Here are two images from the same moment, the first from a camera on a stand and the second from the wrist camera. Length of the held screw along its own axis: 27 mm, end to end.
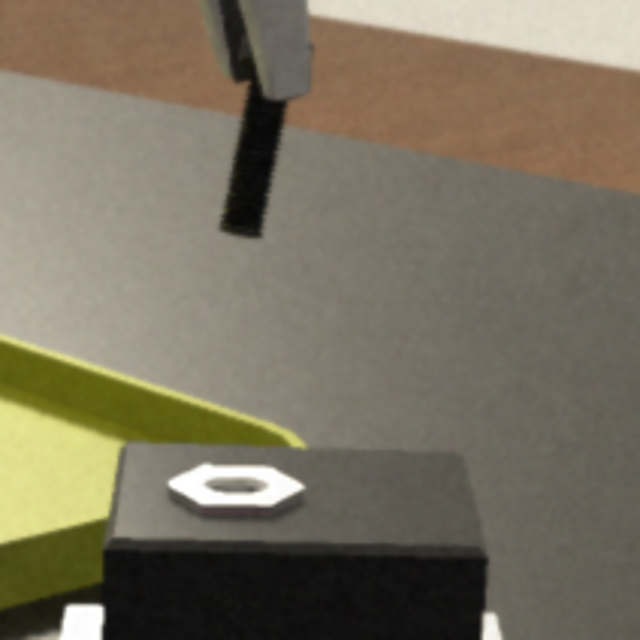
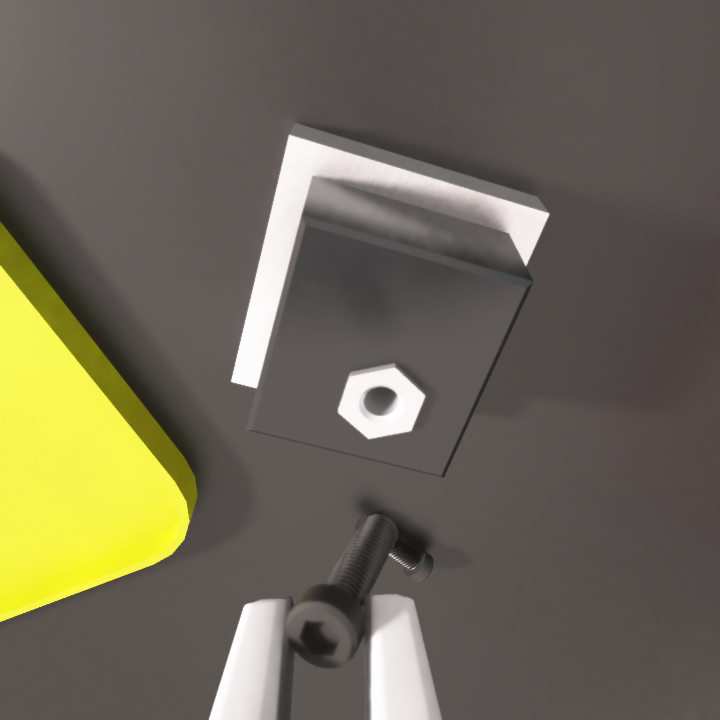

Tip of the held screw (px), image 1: (240, 233)
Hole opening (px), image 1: (236, 485)
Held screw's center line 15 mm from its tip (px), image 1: (262, 122)
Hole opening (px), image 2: (381, 404)
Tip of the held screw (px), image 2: (380, 530)
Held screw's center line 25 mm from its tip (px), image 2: (324, 629)
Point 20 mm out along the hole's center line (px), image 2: (382, 468)
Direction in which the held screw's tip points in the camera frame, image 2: [0.30, -0.25, 0.92]
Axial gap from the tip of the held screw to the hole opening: 34 mm
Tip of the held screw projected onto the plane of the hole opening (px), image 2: (378, 408)
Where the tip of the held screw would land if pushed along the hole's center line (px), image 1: (228, 484)

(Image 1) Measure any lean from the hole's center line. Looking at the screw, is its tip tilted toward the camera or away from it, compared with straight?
toward

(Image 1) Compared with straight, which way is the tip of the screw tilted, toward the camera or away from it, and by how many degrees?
Toward the camera, 20.3°

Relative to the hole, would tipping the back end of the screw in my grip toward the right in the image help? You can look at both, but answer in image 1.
No

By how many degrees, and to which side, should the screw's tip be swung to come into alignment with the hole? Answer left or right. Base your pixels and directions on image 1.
8.5 degrees, right
